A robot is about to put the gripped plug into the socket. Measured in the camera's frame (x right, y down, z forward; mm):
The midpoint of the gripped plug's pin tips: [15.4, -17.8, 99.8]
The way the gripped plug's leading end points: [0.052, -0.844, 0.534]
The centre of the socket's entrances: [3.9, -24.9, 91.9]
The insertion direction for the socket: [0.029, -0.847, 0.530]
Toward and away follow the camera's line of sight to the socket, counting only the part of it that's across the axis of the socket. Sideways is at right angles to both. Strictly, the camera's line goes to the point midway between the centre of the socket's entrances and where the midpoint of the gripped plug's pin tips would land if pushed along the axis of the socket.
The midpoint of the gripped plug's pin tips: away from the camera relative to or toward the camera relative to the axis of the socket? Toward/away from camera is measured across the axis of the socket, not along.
Away

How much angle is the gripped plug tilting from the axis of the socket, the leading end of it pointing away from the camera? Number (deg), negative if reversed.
+0.4

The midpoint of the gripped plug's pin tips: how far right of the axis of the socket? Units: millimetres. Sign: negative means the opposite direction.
+10.4

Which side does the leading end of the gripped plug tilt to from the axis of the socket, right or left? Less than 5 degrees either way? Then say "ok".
ok
